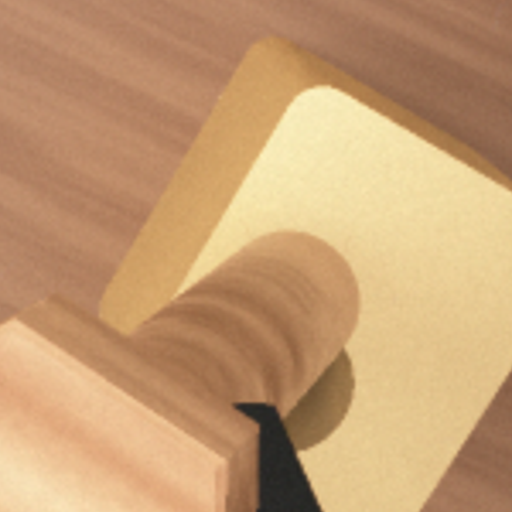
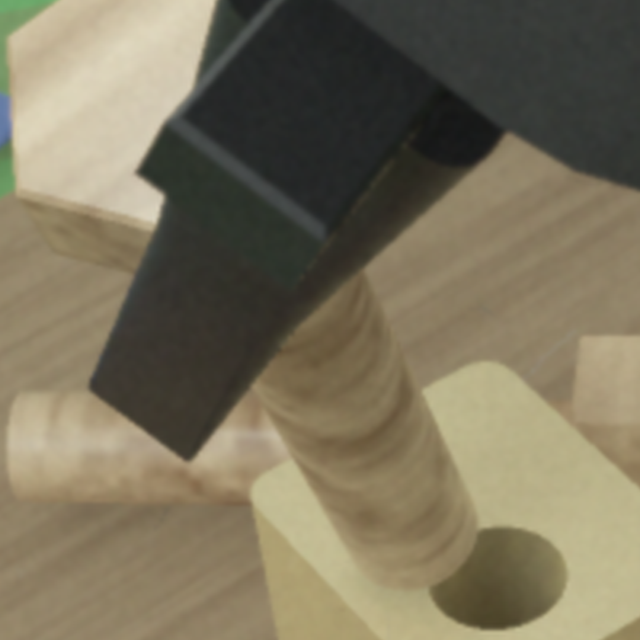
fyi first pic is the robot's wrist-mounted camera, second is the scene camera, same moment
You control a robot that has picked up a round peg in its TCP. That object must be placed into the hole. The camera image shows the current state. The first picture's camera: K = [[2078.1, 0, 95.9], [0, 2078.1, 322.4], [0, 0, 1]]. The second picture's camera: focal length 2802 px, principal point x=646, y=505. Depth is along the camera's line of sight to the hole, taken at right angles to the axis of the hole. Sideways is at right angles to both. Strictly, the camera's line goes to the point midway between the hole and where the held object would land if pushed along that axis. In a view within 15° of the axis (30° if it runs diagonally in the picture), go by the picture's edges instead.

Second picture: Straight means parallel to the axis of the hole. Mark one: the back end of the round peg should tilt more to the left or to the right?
right

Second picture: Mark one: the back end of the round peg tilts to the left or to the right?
left

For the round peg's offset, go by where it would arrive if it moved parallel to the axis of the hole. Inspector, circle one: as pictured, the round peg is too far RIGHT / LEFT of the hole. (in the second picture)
Left

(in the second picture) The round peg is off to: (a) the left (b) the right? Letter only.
a

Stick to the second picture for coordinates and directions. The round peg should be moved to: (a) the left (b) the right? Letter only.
b

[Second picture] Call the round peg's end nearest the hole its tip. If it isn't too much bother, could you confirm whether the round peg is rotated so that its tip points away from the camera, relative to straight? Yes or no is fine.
Yes

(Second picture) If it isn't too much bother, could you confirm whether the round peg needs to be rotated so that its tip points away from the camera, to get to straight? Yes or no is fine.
No

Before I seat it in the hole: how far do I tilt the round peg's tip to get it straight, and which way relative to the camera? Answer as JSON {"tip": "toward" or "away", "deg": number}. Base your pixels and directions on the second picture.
{"tip": "toward", "deg": 15.6}

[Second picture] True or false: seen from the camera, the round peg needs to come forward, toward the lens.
True

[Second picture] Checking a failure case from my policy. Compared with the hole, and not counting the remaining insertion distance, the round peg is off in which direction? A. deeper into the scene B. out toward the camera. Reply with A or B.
A

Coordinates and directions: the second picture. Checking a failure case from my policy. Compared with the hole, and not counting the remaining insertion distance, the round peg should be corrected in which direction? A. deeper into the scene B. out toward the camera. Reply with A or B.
B
